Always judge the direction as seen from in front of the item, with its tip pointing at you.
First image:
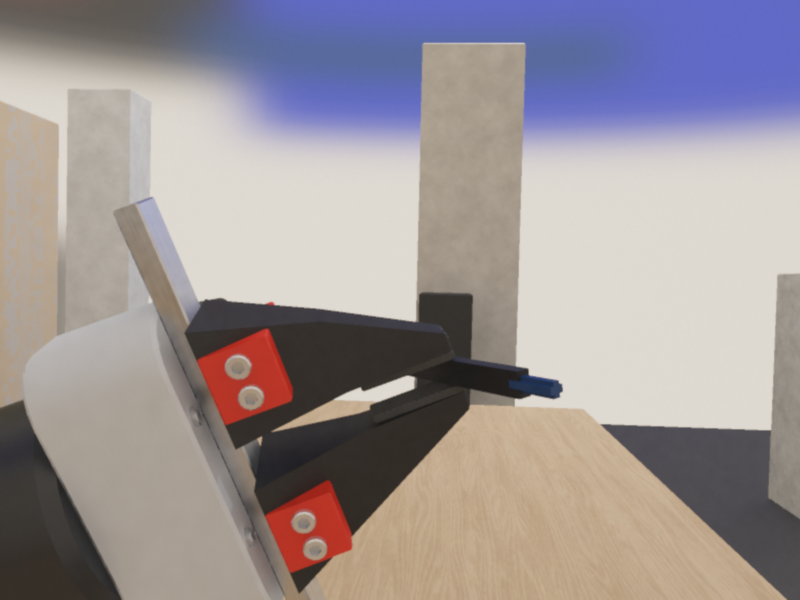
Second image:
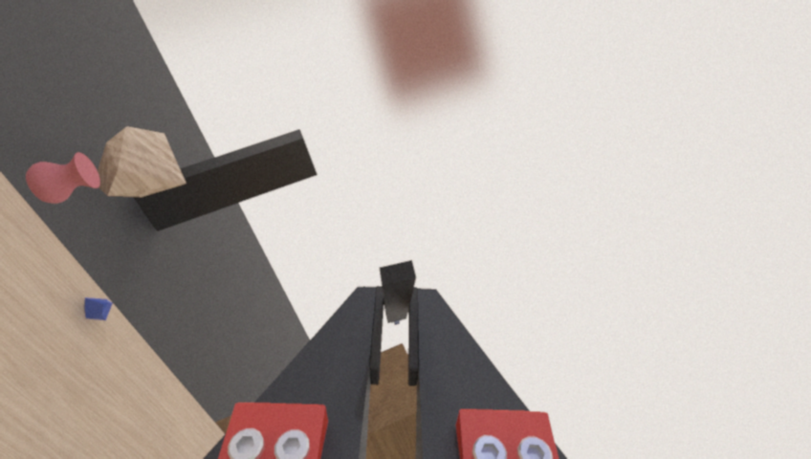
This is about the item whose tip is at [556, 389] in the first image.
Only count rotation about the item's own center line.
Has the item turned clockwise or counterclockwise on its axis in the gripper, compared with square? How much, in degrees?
Clockwise, 15°
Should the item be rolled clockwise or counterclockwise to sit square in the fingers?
Counterclockwise
